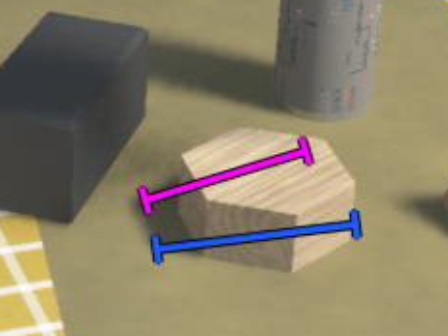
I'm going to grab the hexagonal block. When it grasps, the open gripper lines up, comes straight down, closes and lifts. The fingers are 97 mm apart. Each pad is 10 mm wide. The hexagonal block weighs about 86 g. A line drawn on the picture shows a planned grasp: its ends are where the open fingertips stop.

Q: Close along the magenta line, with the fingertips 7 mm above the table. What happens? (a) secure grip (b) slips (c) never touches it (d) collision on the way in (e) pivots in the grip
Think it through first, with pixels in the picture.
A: Open fingertips: [145, 200] and [305, 151]
Way in: clear.
The fingers overlap it by 25 mm from their tips.
They meet a corner or a slope.
That's too steep for friction to hold.
Answer: b
